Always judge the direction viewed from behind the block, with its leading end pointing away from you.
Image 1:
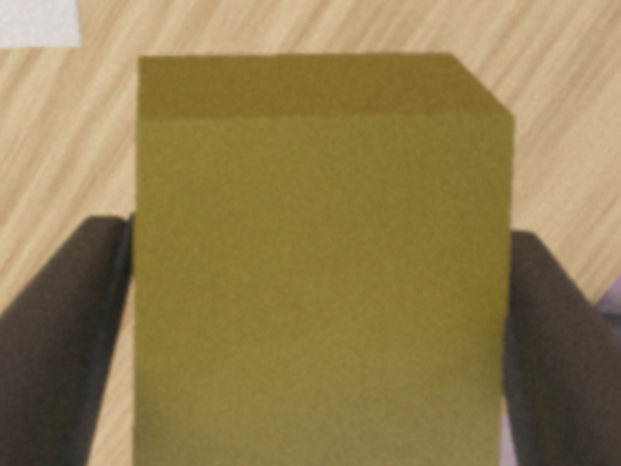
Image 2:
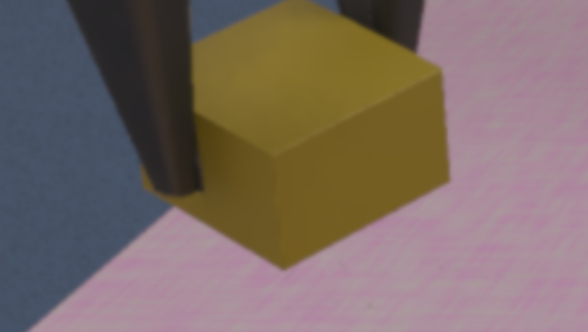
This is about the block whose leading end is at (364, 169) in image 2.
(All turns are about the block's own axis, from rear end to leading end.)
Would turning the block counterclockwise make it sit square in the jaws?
Yes
